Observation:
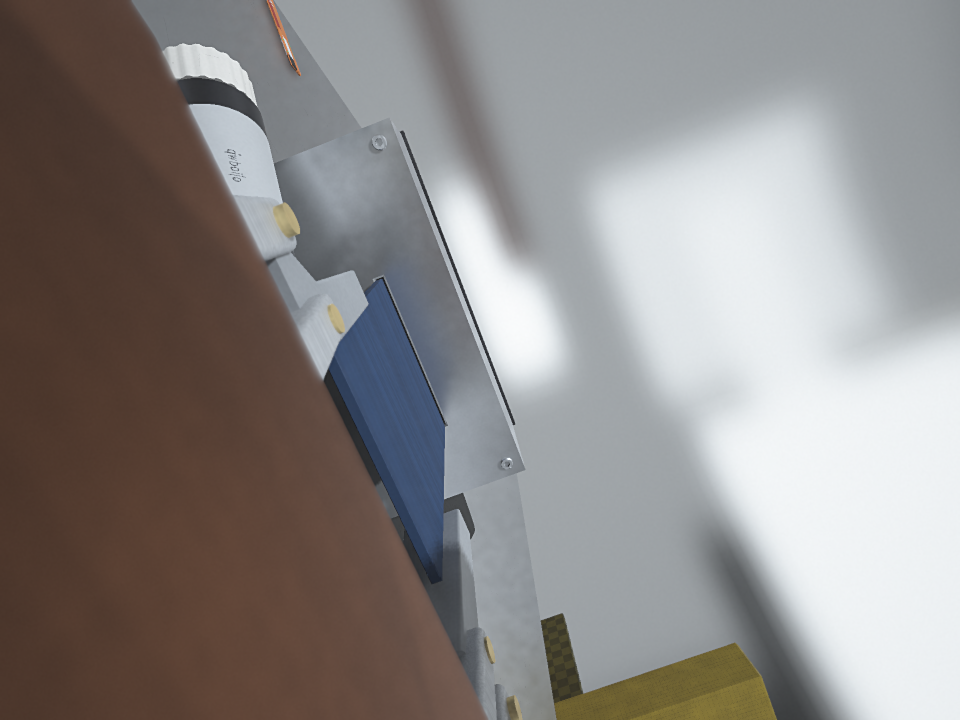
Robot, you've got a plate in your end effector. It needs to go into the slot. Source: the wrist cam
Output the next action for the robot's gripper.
It's lined up and straight, so guide it straight in.
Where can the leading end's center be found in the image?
(411, 356)
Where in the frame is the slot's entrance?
(412, 355)
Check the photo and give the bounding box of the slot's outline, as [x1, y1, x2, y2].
[374, 276, 446, 427]
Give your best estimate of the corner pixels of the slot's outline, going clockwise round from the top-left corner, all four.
(374, 279), (383, 276), (446, 424), (438, 427)
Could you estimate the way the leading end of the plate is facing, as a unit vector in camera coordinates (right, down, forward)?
[-0.05, -0.28, 0.96]
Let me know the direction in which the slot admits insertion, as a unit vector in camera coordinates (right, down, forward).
[-0.06, -0.28, 0.96]
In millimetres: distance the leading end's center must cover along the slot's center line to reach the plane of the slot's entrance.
1.8 mm
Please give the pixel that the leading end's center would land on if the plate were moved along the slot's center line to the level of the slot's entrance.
(412, 355)
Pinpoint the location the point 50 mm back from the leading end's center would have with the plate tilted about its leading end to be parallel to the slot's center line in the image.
(398, 413)
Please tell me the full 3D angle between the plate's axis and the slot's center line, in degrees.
0°
